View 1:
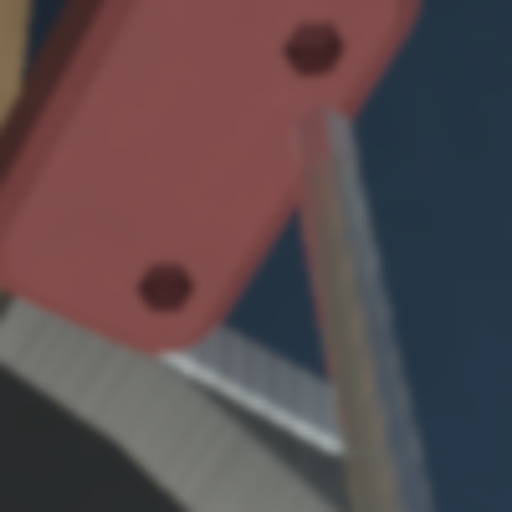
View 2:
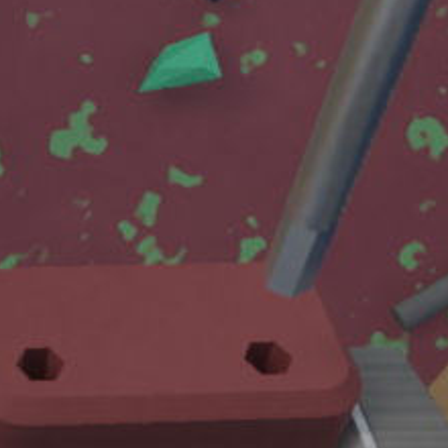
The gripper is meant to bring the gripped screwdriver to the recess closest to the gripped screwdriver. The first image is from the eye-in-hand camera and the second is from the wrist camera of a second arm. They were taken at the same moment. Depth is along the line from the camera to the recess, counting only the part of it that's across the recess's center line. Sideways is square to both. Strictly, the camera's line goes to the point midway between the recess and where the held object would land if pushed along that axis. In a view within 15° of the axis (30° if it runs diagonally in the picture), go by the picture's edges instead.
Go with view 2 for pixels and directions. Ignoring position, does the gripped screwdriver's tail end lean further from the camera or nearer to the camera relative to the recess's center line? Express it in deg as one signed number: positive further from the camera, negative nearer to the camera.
-1
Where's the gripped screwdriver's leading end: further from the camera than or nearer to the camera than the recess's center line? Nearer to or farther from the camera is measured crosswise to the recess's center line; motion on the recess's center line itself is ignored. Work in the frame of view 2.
nearer
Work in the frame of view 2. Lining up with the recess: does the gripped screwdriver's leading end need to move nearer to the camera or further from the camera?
further
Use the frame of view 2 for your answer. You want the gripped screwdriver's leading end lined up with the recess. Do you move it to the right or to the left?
right
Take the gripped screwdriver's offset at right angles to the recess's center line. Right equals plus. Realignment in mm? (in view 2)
1.2 mm
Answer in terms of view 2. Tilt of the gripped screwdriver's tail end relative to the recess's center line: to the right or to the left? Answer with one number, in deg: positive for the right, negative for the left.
1
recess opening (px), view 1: (314, 49)
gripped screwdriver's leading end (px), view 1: (319, 131)
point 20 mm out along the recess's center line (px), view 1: (330, 150)
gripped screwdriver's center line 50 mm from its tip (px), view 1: (380, 442)
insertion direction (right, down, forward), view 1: [0.05, -0.64, 0.77]
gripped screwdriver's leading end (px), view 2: (284, 282)
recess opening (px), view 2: (268, 357)
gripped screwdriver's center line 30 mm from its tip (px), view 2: (379, 42)
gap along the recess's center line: 13.0 mm
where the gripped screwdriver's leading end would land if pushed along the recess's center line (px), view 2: (255, 361)
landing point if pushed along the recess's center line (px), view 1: (309, 66)
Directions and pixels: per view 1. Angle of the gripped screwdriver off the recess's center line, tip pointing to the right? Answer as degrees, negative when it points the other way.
-1
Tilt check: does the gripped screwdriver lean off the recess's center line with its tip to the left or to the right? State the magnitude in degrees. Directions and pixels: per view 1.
left, 1°
